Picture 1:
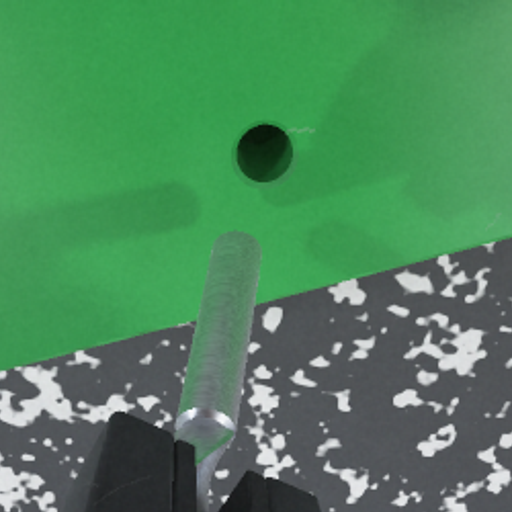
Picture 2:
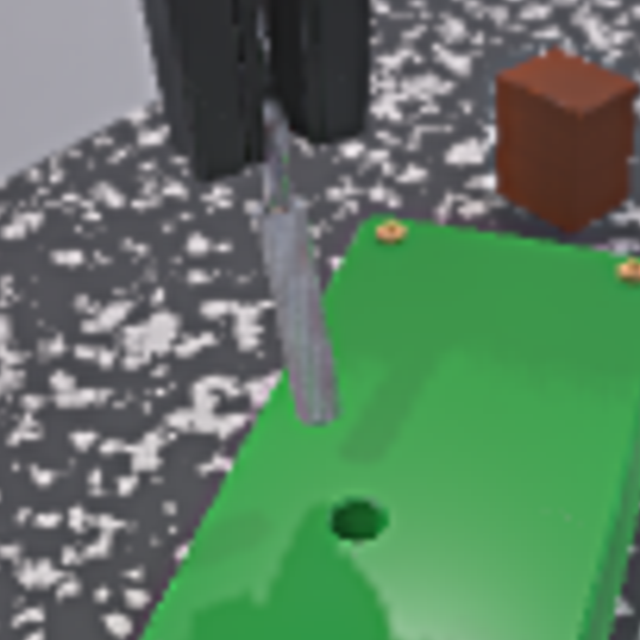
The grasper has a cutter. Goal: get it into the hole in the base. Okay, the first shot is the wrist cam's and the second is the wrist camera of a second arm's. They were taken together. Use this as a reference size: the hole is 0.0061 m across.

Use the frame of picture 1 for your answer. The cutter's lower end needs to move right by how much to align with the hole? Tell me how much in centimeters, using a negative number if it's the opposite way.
+0.4

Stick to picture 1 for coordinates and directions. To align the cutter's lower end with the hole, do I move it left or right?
right

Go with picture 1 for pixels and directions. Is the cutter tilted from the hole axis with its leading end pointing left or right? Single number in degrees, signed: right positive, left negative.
+10

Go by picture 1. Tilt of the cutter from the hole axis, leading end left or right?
right

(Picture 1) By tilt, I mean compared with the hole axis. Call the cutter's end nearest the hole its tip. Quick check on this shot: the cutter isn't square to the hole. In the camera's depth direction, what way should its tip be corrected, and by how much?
Away from the camera, 12°

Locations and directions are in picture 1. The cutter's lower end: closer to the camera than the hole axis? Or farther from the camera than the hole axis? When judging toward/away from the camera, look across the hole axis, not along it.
farther

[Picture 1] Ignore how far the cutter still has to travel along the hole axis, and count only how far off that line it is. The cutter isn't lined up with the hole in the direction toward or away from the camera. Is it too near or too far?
Too far

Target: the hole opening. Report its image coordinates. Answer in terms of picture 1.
(264, 155)

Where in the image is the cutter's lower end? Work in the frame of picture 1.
(237, 249)

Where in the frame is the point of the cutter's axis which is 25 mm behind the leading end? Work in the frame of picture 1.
(205, 429)

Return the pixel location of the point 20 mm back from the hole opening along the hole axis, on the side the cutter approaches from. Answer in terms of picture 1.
(277, 227)

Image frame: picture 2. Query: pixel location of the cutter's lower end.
(321, 417)

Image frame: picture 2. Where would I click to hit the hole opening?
(357, 517)

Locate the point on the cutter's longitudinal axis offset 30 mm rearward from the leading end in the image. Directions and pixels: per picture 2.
(271, 159)

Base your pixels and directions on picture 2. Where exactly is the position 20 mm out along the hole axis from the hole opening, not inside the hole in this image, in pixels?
(348, 383)

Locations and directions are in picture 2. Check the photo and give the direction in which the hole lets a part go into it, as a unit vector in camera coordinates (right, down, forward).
[-0.01, 0.71, 0.70]

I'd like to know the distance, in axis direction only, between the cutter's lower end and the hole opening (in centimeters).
1.0 cm

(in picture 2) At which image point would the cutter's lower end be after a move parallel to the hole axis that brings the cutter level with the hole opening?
(326, 480)

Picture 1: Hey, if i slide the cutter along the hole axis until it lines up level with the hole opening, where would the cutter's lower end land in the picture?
(234, 213)

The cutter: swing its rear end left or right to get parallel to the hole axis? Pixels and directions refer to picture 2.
right

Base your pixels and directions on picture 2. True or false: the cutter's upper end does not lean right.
true
